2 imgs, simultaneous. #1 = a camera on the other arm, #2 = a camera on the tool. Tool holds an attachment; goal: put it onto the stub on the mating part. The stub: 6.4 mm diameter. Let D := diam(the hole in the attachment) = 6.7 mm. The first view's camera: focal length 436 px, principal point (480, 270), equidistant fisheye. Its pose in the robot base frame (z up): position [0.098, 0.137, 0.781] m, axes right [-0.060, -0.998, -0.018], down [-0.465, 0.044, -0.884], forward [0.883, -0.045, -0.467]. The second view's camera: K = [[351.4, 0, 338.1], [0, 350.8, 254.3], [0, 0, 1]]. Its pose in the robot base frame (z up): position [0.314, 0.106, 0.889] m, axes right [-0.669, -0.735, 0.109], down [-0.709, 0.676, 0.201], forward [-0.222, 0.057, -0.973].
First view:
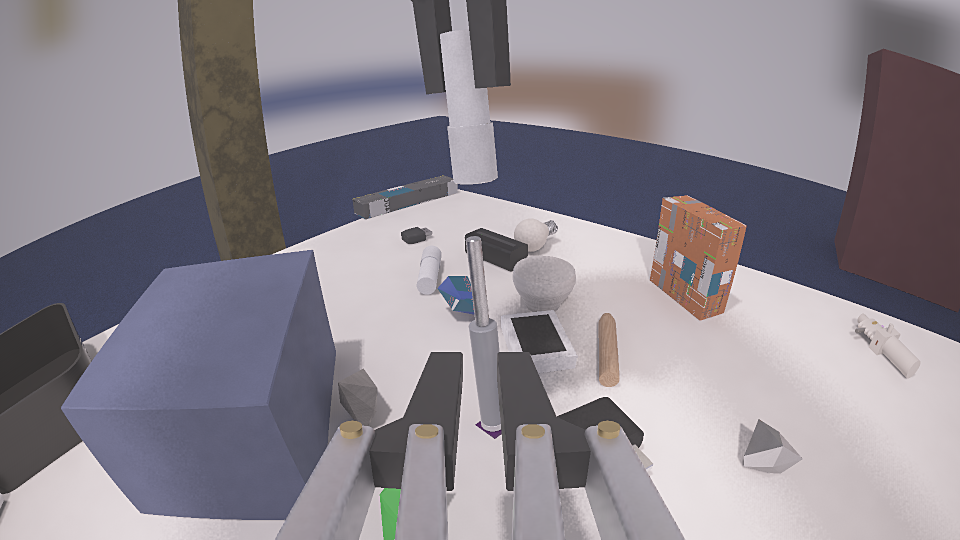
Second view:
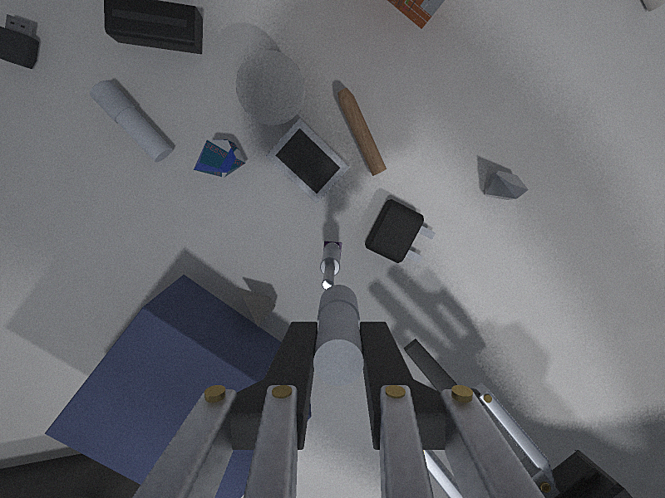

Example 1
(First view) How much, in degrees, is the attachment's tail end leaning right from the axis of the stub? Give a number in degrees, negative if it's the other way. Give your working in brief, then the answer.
Leading end at (475, 179)
50 mm back along its center line: (462, 51)
If it were straight, that would be at (462, 51)
The difference has a component of 0.3 px right
At about 2.7 px/mm, that's 0.3 / 2.7 = 0.1 mm
Its tail end leans asin(0.1 / 50) = 0° that way
So: 0

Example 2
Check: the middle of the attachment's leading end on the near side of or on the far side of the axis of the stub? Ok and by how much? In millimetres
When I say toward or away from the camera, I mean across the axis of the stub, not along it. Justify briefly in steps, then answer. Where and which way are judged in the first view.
The first view: leading end at (475, 179), stub at (473, 238)
The second view: leading end at (338, 302), stub at (327, 284)
Let g be the gap along the axis, d the offset away from the first view's camera, and s the offset to the right in the first view
s ≈ 3.5 mm
In the first view it looks 22.7 mm out along the axis: 0.95 g + 0.32 d = 22.7
In the second view it looks 5.9 mm across the axis (right is positive): -0.75 d + 0.66 s = 5.9
Solving: g = 25.5 mm, d = -4.8 mm
So: 4.8 mm to the near side

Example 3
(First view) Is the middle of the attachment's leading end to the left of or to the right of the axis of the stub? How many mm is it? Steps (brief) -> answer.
Leading end at (475, 179), stub at (473, 238)
Gap along the axis ≈ 25.6 mm
Pushed straight on, it lands at (482, 241)
Its miss has a component of 8.5 px right
Scale that way ≈ 2.43 px/mm
Offset = 8.5 / 2.43 = 3.5 mm
So: 3.5 mm right
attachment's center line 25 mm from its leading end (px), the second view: (338, 322)
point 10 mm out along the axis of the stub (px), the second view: (327, 290)
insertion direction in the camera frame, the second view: [0.00, -0.19, 0.98]
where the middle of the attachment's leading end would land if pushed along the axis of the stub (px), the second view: (338, 286)
